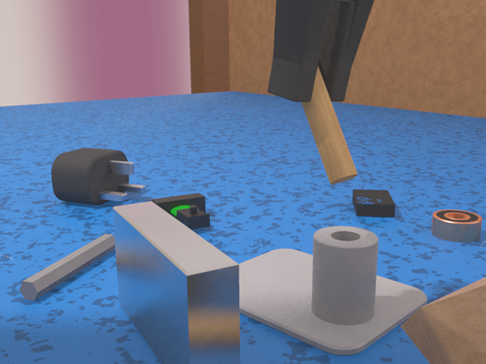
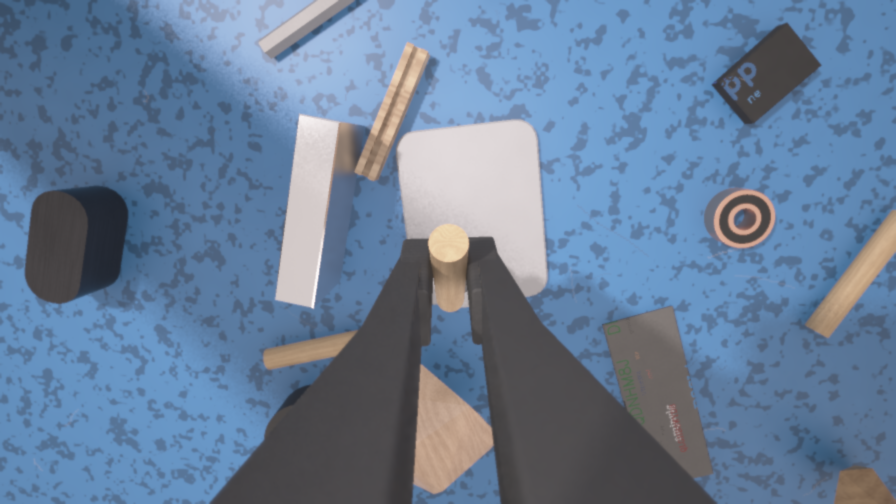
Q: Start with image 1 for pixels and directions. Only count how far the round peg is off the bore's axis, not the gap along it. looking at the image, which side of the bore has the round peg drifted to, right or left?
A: left

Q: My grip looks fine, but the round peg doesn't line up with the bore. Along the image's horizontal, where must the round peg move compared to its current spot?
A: To the right of it.

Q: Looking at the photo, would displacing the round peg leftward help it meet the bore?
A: No

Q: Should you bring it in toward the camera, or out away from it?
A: Out away from it

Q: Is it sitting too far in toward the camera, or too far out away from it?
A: Too far in toward the camera

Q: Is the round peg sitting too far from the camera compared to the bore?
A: No

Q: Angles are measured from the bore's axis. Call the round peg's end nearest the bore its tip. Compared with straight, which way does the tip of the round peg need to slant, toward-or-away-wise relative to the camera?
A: Away from the camera

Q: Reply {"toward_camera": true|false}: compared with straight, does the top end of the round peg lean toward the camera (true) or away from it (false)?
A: {"toward_camera": false}

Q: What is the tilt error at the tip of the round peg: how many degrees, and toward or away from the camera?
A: 22° toward the camera

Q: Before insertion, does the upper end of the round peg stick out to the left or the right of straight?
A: left

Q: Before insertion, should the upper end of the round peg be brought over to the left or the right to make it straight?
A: right
